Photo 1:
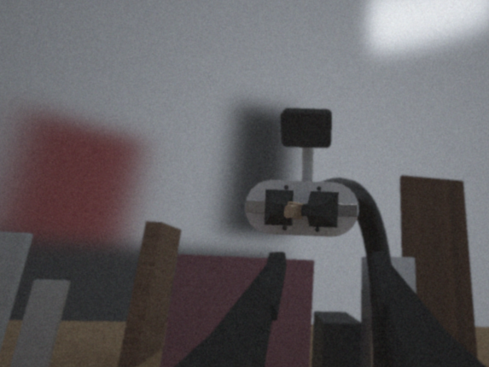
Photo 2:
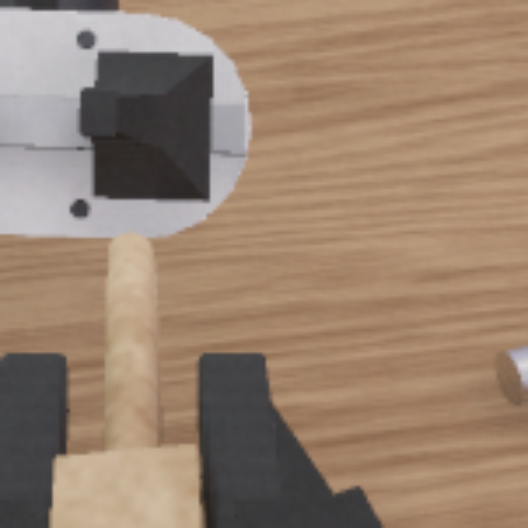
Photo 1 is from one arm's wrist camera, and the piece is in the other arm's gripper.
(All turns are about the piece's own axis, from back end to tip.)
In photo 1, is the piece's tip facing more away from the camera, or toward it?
toward
